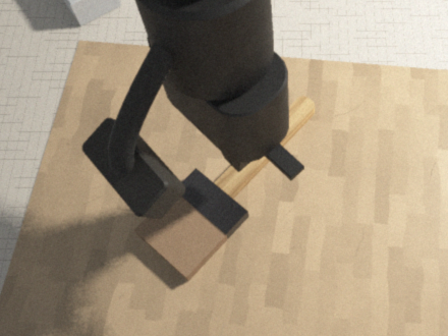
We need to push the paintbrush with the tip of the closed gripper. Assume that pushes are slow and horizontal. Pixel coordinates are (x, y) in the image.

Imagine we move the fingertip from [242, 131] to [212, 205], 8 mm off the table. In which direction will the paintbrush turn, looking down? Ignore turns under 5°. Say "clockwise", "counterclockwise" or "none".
none
